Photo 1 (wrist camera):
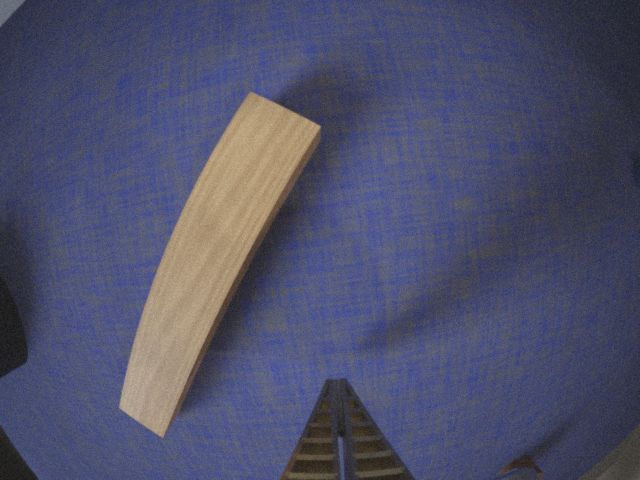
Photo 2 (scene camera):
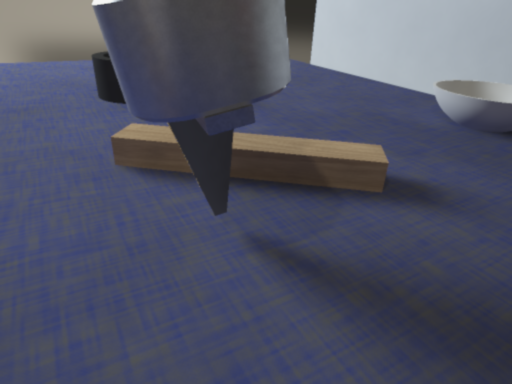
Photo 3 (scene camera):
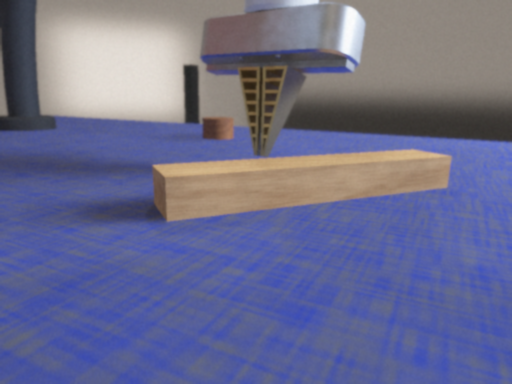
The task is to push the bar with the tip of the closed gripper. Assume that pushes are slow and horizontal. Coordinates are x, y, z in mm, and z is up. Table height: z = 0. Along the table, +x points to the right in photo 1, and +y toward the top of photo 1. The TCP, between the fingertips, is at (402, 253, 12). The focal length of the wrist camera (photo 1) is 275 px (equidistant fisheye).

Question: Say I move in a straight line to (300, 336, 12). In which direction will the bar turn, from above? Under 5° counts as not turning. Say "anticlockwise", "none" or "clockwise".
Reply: anticlockwise

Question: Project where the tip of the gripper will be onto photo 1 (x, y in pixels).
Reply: (132, 216)

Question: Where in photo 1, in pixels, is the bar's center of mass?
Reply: (189, 300)

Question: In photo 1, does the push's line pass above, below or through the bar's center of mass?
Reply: Above it

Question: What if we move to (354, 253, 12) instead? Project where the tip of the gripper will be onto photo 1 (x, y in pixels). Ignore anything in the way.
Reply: (242, 379)

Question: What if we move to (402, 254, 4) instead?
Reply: (335, 371)
